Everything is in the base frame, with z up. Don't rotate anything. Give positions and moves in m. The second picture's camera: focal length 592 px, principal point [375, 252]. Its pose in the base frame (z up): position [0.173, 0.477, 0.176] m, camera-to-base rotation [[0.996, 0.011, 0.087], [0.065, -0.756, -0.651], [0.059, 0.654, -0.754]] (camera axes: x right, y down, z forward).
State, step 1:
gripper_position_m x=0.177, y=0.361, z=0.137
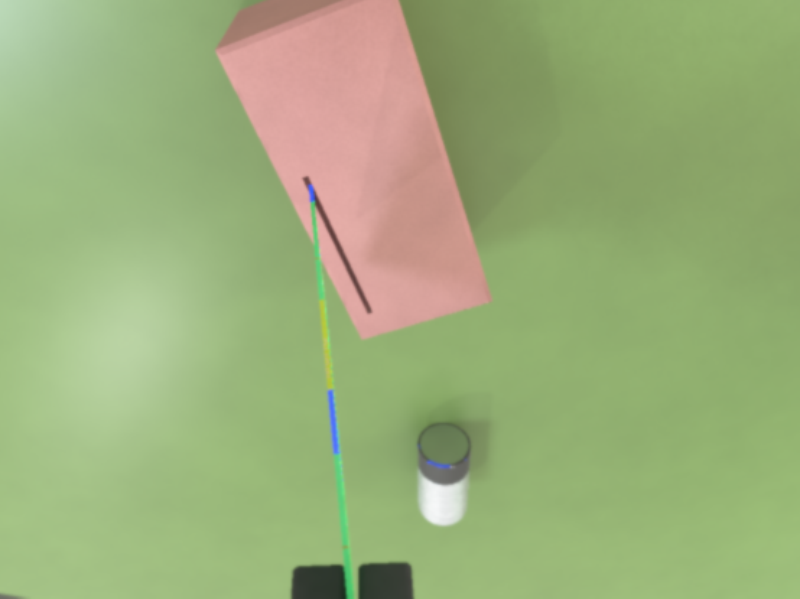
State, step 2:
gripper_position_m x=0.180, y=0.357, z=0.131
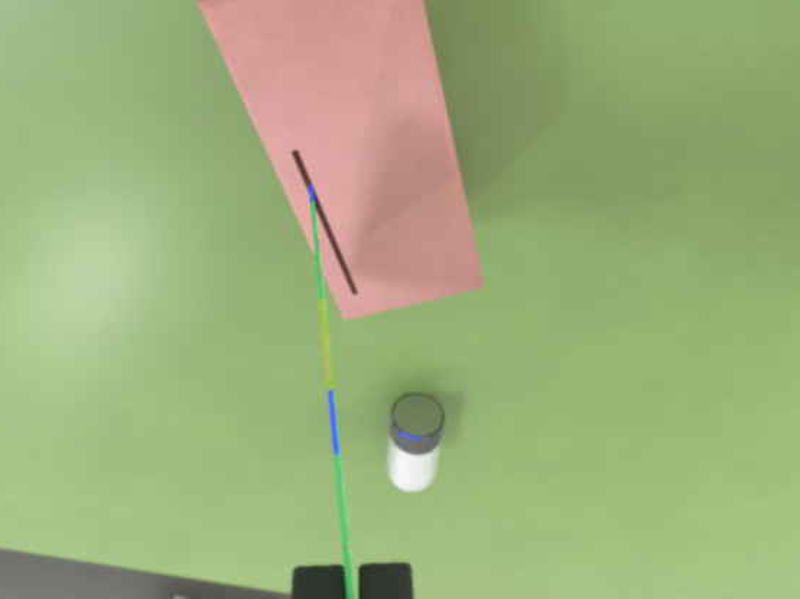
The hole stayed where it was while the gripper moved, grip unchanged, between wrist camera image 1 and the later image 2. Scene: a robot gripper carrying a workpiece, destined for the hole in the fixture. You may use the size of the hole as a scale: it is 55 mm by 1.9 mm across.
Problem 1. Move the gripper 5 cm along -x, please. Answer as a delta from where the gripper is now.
x=-0.050, y=0.000, z=0.000
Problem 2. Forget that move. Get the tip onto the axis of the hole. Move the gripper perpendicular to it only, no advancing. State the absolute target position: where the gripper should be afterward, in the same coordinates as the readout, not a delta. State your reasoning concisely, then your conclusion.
Now at x=0.180, y=0.357, z=0.131
Move by x=0.003, y=-0.008, z=0.000
x: 0.180 + 0.003 = 0.183
y: 0.357 - 0.008 = 0.349
z: 0.131 + 0.000 = 0.131
=> x=0.183, y=0.349, z=0.131
